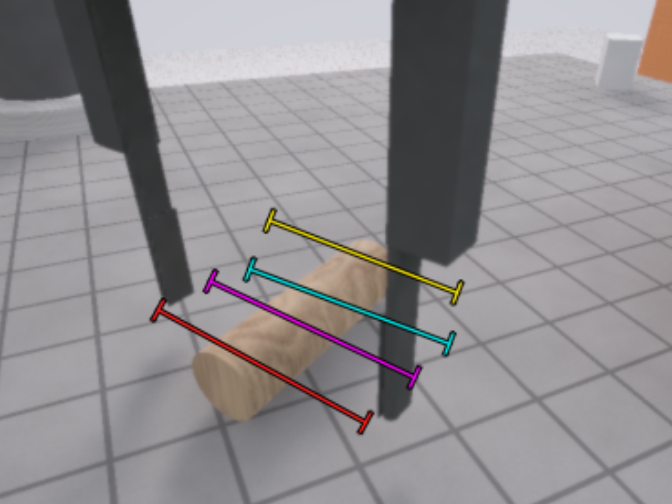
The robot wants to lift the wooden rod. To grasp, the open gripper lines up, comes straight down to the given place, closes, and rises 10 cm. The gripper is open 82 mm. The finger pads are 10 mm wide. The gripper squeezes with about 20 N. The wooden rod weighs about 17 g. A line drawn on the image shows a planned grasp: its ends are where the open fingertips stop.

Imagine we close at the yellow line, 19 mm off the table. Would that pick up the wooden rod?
No.
